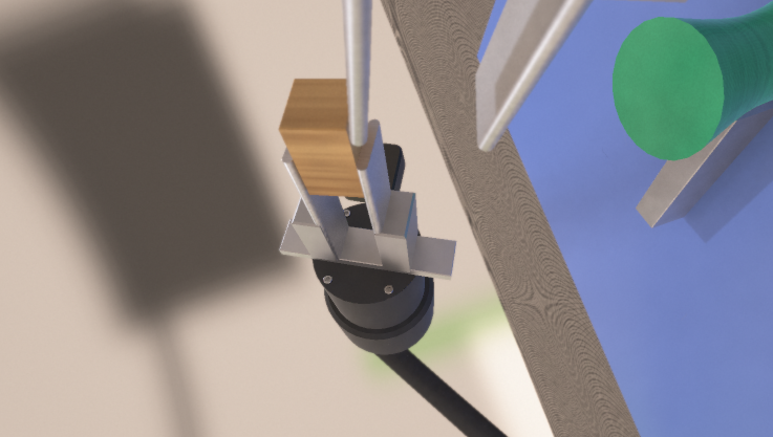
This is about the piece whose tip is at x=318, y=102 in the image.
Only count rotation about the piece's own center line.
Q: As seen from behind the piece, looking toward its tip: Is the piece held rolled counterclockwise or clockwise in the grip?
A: clockwise

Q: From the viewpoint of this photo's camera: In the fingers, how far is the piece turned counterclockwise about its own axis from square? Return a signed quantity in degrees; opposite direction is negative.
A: 4

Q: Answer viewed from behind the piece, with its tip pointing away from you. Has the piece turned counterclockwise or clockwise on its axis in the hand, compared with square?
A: clockwise
